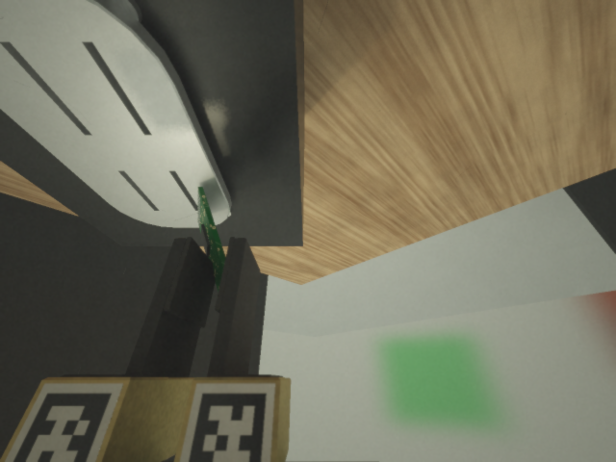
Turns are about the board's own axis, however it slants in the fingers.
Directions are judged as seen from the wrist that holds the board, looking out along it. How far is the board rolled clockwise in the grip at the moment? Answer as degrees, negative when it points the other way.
+23
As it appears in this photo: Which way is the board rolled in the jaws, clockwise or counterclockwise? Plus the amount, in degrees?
clockwise, 23°
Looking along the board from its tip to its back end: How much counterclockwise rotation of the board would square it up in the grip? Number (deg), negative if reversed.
-23
